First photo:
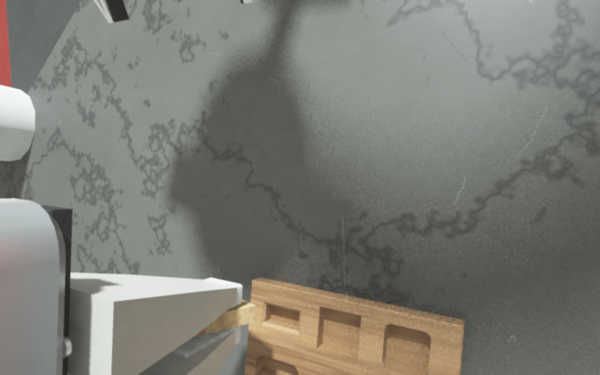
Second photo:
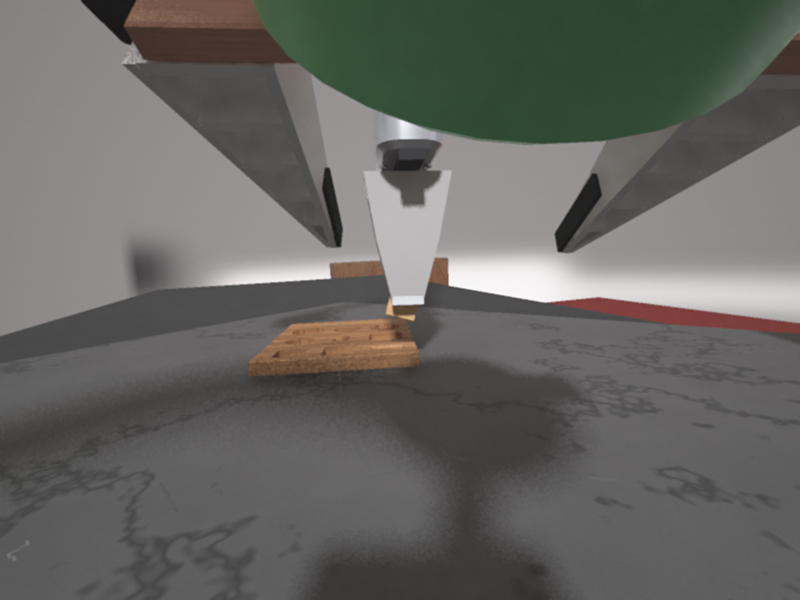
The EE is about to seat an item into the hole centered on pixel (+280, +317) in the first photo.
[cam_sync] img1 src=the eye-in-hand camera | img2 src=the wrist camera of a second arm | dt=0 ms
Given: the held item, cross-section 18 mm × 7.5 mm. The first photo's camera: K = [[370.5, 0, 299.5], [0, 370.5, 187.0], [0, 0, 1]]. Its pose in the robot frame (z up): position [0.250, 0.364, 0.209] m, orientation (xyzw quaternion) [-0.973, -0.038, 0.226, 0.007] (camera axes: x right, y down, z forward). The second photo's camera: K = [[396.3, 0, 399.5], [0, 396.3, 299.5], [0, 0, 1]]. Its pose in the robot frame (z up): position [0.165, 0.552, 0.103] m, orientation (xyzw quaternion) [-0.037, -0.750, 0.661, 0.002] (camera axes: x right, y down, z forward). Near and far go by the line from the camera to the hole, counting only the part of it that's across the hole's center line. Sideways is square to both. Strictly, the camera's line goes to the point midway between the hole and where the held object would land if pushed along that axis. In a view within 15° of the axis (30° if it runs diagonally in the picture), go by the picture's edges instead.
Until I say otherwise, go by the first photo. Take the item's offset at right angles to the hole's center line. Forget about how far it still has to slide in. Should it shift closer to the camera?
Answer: Yes

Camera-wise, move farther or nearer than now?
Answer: Nearer

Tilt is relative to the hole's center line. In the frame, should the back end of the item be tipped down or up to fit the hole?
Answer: down

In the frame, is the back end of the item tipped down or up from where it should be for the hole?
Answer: up

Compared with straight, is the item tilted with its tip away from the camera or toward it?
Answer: It's tilted with its tip toward the camera.
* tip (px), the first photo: (244, 308)
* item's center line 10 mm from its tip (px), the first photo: (227, 311)
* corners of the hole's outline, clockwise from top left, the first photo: (264, 304), (298, 313), (297, 331), (263, 322)
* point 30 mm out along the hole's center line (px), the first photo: (247, 337)
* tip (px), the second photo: (399, 317)
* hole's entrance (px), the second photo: (387, 347)
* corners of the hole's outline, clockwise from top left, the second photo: (372, 346), (401, 344), (402, 348), (372, 350)
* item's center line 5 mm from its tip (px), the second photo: (401, 309)
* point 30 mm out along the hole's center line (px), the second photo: (384, 302)
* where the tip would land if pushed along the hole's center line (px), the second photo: (400, 349)
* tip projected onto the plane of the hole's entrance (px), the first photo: (267, 297)
